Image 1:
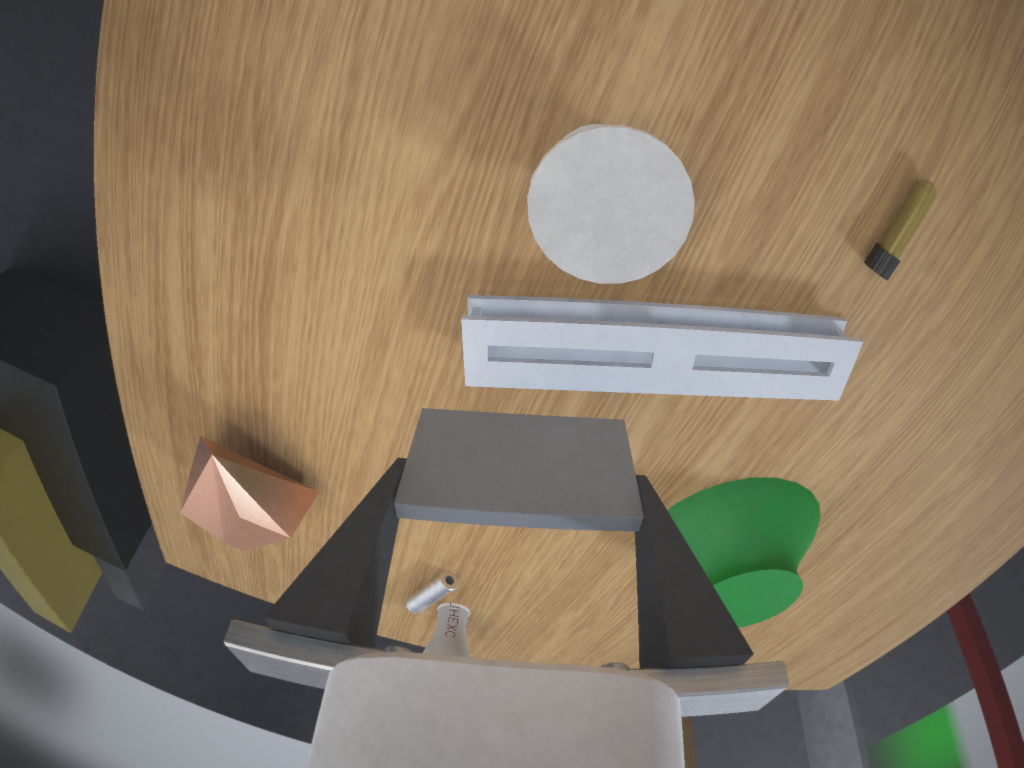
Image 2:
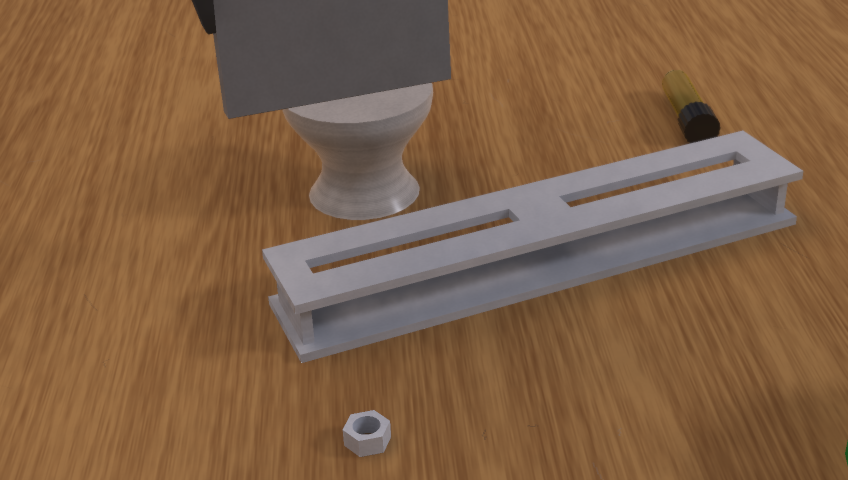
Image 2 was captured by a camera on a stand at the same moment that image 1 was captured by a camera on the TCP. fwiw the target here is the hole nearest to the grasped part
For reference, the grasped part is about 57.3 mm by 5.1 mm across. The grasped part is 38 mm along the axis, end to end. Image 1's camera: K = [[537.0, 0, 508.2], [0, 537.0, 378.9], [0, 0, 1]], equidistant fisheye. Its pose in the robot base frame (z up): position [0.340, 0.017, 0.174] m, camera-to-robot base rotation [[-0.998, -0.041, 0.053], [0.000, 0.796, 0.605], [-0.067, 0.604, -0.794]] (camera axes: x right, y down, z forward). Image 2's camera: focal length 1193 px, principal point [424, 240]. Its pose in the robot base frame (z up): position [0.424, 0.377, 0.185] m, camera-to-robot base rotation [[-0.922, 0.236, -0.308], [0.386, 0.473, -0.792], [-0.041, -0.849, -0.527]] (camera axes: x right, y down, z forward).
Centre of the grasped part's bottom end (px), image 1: [522, 420]
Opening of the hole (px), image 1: [570, 356]
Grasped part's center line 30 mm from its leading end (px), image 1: [519, 496]
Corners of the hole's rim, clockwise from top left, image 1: [487, 345], [654, 352], [651, 368], [487, 361]
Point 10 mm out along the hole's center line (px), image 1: [571, 373]
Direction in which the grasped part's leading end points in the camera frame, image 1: [0.05, -0.54, 0.84]
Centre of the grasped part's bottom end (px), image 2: [340, 95]
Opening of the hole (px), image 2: [414, 240]
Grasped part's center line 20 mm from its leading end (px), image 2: [332, 17]
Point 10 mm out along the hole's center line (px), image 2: [412, 207]
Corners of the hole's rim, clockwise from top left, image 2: [304, 260], [509, 208], [520, 220], [313, 273]
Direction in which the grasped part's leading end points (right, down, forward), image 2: [0.05, 0.89, 0.46]
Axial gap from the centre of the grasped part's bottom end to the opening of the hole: 42.6 mm
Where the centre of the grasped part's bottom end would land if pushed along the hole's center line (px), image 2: [352, 241]
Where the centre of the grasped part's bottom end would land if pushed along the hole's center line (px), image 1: [528, 339]

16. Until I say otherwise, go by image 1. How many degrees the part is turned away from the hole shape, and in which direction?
2° clockwise

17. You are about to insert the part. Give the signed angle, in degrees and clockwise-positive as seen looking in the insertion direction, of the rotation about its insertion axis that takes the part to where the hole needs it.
-2°

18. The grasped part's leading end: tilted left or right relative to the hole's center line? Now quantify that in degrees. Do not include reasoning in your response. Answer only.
Left, 1°

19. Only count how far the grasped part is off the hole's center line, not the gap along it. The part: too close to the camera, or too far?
Too close

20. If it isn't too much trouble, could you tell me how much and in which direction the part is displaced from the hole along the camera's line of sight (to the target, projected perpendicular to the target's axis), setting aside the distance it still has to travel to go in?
7.3 mm toward the camera

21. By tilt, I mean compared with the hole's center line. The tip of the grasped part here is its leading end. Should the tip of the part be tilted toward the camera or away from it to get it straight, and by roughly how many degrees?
Toward the camera, 4°
